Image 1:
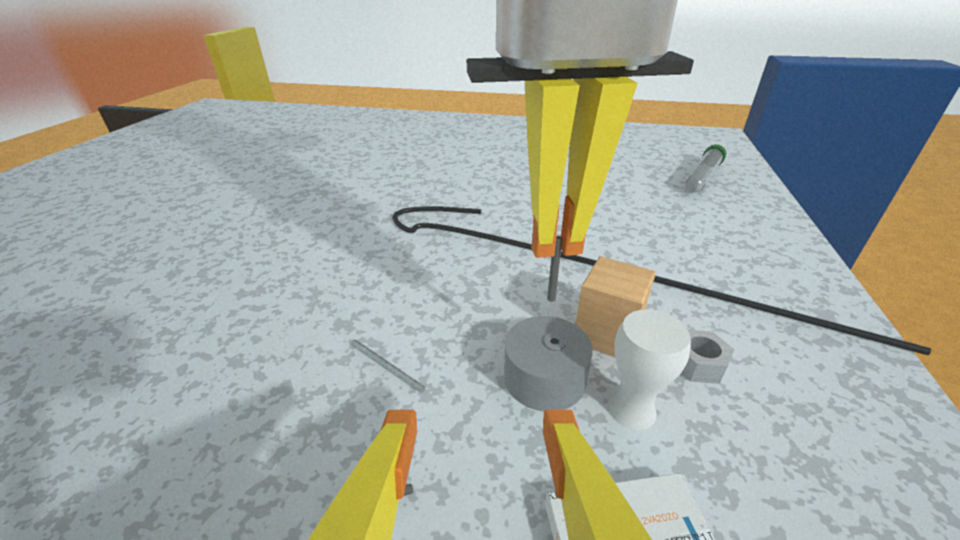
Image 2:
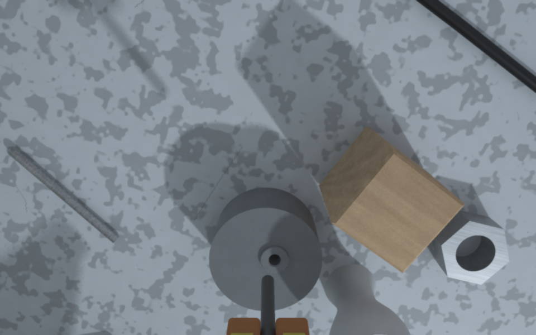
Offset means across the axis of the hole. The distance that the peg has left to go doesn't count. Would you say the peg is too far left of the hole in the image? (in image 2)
Yes
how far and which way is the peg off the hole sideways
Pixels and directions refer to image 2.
3.2 mm left
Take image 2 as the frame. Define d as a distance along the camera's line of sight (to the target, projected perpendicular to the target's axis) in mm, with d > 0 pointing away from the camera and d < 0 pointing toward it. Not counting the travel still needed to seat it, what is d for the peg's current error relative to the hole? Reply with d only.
-5.8
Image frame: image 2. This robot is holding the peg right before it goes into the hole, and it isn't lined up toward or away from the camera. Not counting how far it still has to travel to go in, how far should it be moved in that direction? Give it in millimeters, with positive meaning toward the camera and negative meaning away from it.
-5.8 mm
